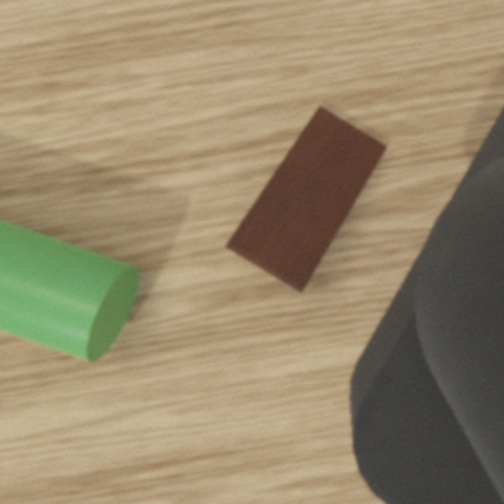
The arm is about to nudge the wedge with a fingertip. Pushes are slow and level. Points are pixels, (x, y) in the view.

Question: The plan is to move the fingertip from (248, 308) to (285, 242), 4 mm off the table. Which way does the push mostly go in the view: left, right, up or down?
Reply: up

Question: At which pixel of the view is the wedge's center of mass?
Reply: (300, 212)

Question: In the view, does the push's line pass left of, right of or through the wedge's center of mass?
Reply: Through it

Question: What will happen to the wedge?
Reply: It slides along with almost no turn.
